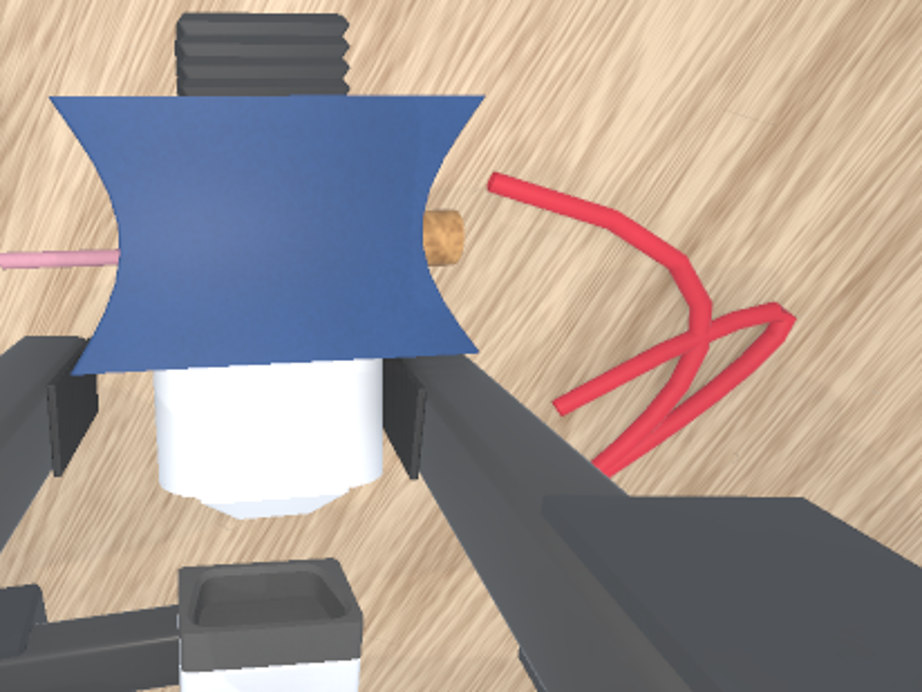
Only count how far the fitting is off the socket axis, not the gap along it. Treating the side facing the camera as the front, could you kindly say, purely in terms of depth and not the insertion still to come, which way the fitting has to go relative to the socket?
Toward the back
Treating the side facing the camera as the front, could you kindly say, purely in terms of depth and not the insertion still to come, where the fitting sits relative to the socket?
In front of it
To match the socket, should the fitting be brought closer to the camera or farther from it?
Farther
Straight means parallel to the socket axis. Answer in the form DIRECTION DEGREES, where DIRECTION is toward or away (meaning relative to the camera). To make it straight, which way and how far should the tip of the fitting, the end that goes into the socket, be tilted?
away 8
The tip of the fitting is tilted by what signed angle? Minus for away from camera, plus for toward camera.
+8°
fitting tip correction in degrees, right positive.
-3
